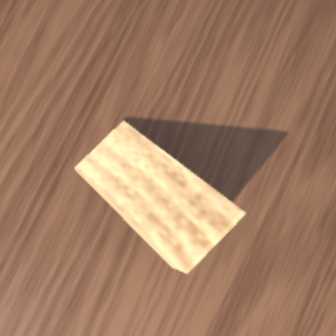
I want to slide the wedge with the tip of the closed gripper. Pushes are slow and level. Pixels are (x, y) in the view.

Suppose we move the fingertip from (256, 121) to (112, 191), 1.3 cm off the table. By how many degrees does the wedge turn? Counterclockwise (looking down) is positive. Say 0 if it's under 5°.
29
